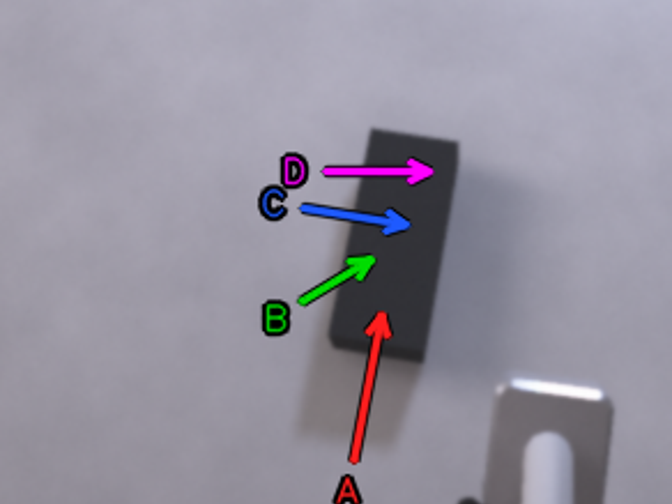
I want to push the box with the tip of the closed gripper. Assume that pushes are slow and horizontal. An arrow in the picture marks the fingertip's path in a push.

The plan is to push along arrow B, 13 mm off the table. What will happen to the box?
It slides, and turns counterclockwise by about 20° (seen from above).
